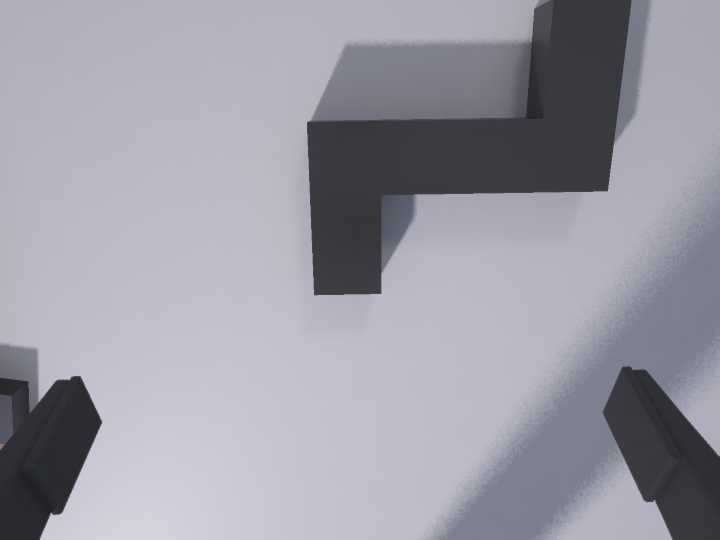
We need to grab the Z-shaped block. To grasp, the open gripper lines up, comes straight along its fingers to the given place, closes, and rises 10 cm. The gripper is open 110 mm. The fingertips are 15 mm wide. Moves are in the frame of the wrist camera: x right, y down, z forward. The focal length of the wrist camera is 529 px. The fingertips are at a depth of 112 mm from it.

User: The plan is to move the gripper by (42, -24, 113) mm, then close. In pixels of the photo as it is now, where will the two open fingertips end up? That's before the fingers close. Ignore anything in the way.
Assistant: (326, 277) and (583, 273)

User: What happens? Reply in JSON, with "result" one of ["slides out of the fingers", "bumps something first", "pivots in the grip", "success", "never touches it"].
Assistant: {"result": "bumps something first"}
